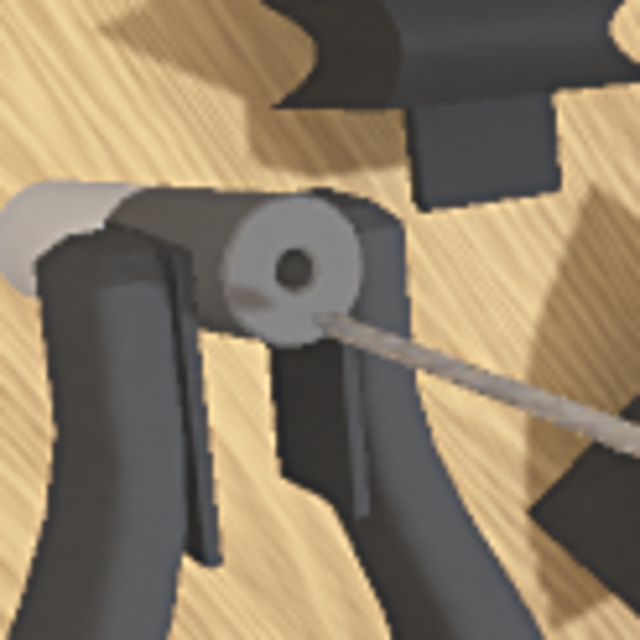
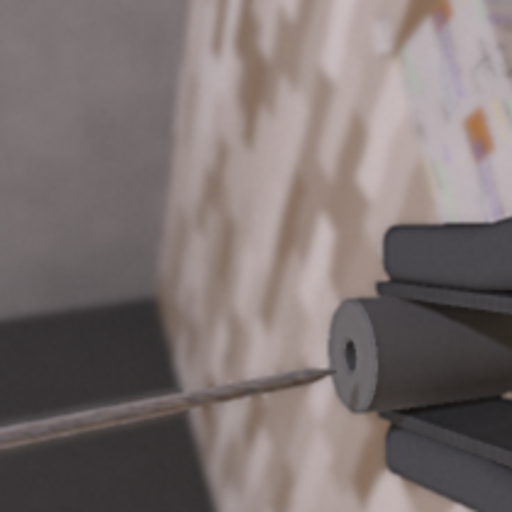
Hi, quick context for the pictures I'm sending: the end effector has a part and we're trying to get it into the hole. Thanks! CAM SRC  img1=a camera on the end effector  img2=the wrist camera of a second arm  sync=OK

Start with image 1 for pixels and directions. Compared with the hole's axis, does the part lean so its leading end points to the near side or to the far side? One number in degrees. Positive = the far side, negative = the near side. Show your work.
Leading end at (313, 316)
30 mm back along its center line: (499, 388)
If it were straight, that would be at (518, 349)
The difference has a component of 11.2 px to the near side
At about 11.17 px/mm, that's 11.2 / 11.17 = 1.0 mm
Its rear end leans asin(1.0 / 30) = 2° that way, so its leading end points to the far side
Final answer: +2
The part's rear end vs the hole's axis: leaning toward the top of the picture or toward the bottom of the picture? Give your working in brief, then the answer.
Leading end at (313, 316)
30 mm back along its center line: (499, 388)
If it were straight, that would be at (518, 349)
The difference has a component of 40.7 px toward the bottom of the picture
At about 13.77 px/mm, that's 40.7 / 13.77 = 3.0 mm
Its rear end leans asin(3.0 / 30) = 6° that way, so its leading end points toward the top of the picture
Final answer: down
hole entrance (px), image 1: (296, 270)
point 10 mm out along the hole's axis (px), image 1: (356, 277)
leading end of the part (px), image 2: (336, 370)
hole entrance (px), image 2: (348, 355)
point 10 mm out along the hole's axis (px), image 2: (265, 364)
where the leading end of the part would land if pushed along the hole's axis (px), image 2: (362, 368)
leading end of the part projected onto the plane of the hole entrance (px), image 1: (294, 313)
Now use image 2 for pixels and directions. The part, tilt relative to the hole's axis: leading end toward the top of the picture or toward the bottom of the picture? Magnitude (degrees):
up, 5°
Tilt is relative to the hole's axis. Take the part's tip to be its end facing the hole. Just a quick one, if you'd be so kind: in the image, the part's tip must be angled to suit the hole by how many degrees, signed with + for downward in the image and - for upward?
+5°
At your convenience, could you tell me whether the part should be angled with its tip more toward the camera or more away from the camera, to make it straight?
Toward
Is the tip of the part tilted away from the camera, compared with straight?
Yes
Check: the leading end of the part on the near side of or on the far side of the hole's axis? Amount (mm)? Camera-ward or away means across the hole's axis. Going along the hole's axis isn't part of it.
near side, 3.5 mm
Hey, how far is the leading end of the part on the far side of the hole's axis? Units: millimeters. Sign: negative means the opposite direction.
-3.5
